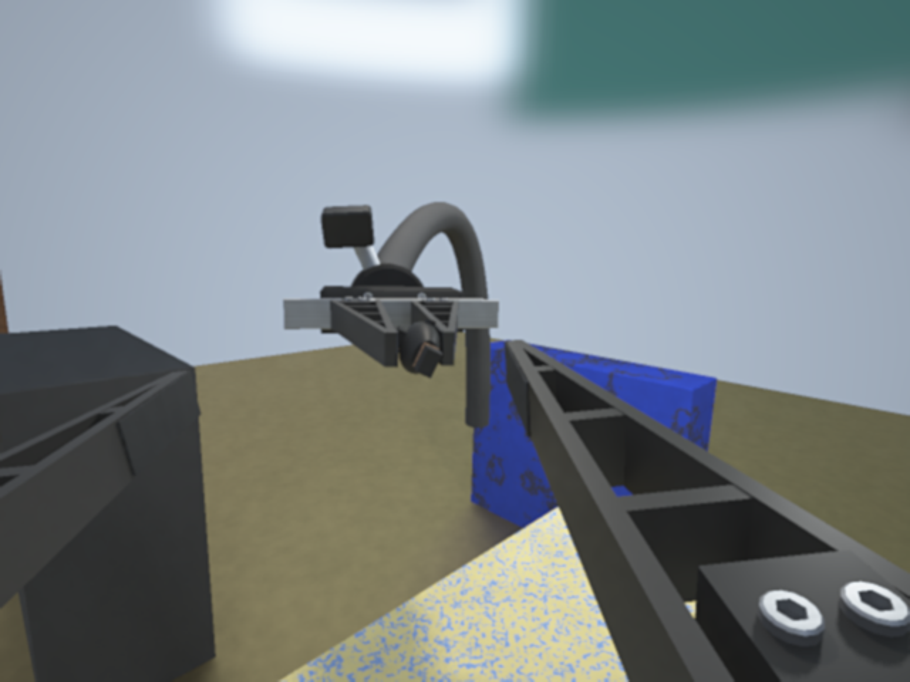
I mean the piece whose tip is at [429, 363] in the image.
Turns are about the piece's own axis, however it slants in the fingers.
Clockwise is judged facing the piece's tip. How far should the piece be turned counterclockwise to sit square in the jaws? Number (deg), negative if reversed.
25
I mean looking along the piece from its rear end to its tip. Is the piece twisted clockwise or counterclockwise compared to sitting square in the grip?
counterclockwise
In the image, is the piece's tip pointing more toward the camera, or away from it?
toward
